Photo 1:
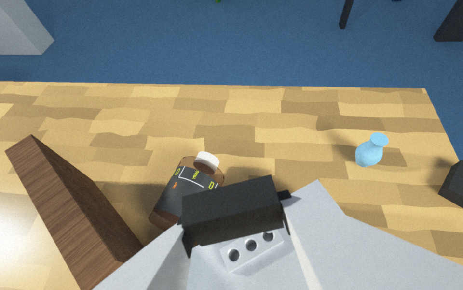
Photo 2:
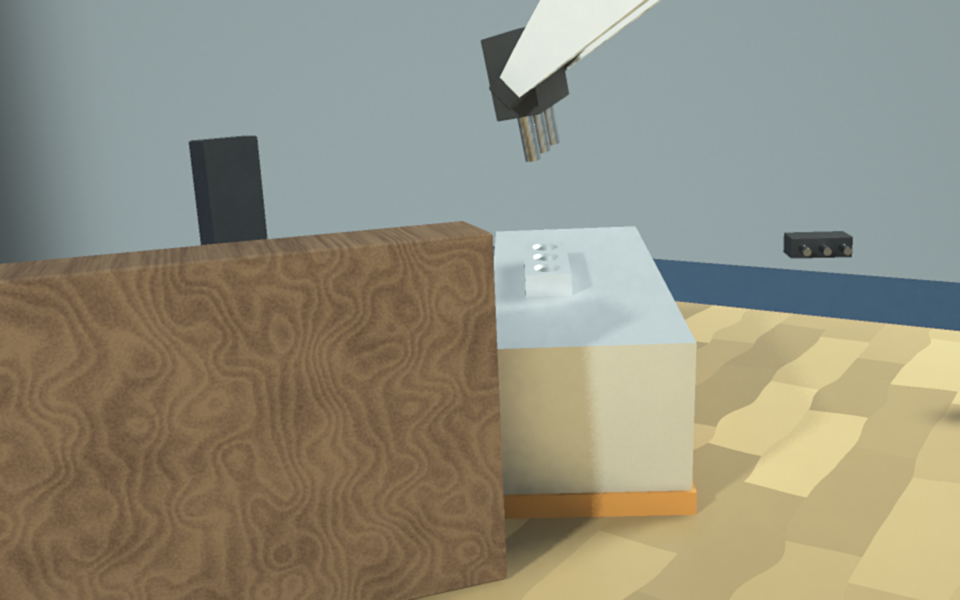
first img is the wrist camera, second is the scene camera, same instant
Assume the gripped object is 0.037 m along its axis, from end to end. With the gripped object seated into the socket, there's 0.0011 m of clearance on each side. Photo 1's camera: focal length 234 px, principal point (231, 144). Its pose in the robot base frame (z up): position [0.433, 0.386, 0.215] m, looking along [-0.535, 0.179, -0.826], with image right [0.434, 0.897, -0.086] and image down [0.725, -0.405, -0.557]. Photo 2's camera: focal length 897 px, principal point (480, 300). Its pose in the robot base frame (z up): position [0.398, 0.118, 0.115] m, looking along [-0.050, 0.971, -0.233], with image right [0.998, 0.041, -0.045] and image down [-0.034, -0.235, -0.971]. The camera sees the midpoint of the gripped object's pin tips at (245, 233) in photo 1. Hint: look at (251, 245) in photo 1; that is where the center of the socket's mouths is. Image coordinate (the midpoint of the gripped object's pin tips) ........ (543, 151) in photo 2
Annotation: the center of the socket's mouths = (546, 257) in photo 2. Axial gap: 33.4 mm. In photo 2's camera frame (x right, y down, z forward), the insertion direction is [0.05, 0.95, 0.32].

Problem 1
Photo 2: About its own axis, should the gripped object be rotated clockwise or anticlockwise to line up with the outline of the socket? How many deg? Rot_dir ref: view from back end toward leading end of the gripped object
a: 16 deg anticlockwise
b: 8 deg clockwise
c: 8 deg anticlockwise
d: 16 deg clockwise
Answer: a
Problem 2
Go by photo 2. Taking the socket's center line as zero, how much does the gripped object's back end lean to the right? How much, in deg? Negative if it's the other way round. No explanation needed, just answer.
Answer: -9
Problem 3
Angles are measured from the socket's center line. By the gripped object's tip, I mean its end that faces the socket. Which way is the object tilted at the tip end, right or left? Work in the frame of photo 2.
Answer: Right
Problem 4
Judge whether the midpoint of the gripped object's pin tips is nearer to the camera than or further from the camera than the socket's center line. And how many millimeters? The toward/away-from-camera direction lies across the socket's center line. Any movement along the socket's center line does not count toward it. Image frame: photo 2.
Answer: further, 0.3 mm
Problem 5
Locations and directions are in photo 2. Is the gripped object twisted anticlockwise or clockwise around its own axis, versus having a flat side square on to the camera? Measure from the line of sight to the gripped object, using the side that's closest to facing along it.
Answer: clockwise
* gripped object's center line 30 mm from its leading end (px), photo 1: (231, 207)
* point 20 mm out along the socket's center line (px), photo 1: (247, 239)
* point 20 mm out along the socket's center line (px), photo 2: (544, 195)
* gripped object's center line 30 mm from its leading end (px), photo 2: (524, 52)
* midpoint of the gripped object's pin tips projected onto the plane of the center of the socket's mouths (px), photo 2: (546, 256)
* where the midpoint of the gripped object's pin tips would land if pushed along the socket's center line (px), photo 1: (251, 244)
